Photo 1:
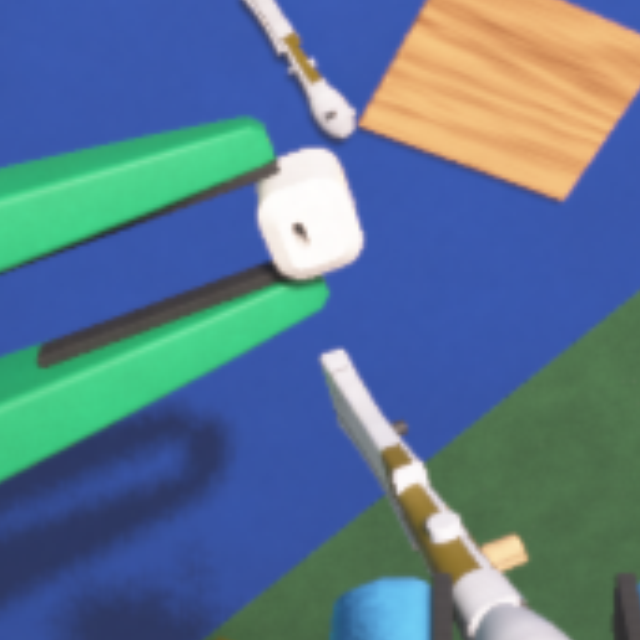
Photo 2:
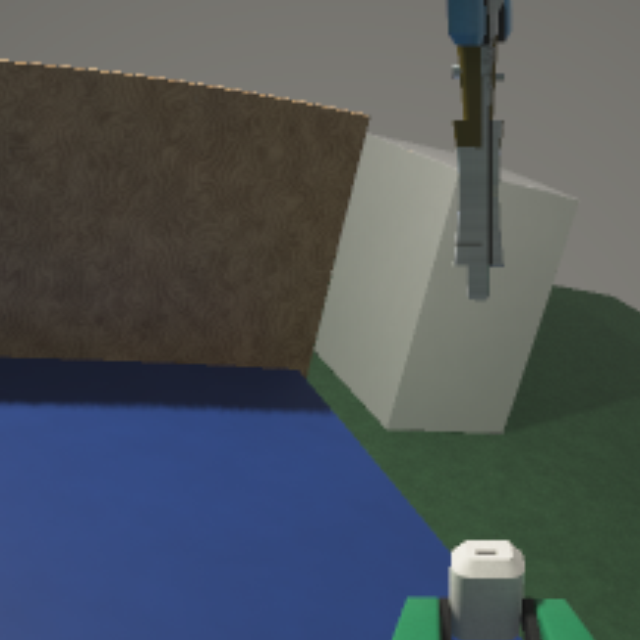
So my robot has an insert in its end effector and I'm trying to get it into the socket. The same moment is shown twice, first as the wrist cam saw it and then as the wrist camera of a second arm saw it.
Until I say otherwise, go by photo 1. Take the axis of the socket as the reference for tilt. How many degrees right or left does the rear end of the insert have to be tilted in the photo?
11° left.

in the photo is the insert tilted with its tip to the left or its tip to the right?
left

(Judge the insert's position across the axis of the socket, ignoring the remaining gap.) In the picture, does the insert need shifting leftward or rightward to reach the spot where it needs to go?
It needs shifting leftward.

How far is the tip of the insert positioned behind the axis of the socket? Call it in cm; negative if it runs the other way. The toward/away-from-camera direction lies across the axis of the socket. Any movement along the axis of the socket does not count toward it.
-0.3

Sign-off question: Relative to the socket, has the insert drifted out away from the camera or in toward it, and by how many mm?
In toward the camera, 3 mm

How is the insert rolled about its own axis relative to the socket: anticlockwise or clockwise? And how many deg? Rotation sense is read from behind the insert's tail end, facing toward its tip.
Can't tell exactly from this view: probably between 30° clockwise and 4° anticlockwise. A closer look or another angle would help.

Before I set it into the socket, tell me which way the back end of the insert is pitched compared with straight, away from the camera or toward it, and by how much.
Toward the camera by 2°

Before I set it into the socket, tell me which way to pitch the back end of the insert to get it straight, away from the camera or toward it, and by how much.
Away from the camera by 2°
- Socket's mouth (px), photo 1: [301, 236]
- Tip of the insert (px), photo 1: [327, 366]
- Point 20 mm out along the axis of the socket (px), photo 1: [308, 296]
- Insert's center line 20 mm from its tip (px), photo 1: [384, 455]
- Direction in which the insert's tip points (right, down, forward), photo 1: [-0.33, -0.33, 0.89]
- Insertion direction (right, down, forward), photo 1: [-0.15, -0.39, 0.91]
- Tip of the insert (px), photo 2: [478, 300]
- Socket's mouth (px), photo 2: [486, 552]
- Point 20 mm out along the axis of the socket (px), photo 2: [492, 448]
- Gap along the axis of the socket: 4.5 cm
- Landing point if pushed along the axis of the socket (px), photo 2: [469, 547]
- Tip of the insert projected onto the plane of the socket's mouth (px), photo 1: [306, 212]
